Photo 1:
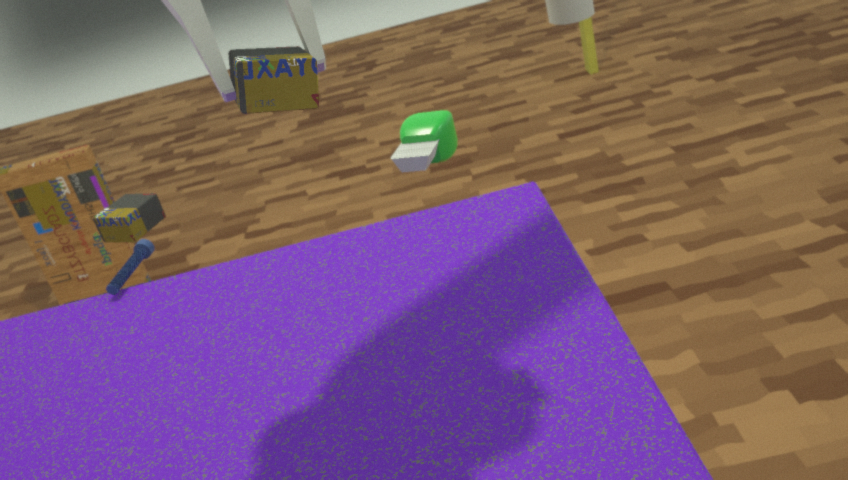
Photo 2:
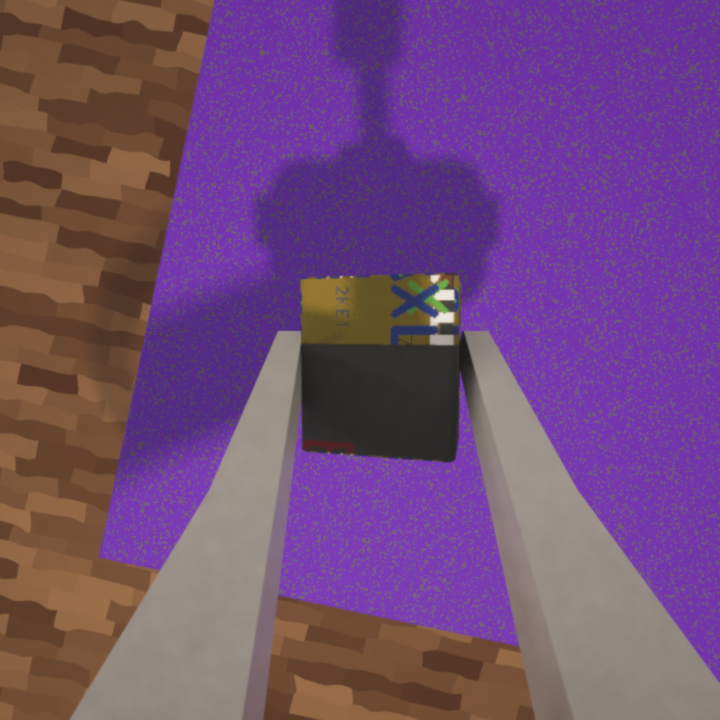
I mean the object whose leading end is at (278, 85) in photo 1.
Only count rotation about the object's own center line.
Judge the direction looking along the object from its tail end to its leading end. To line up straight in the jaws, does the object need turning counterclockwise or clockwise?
Clockwise
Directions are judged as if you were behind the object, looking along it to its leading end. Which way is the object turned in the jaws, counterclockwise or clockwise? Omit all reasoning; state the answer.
Counterclockwise
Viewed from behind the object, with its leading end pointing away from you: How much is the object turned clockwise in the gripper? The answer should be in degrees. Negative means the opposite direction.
-14.4
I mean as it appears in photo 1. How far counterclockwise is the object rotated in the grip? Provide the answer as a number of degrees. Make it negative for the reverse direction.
-14.4
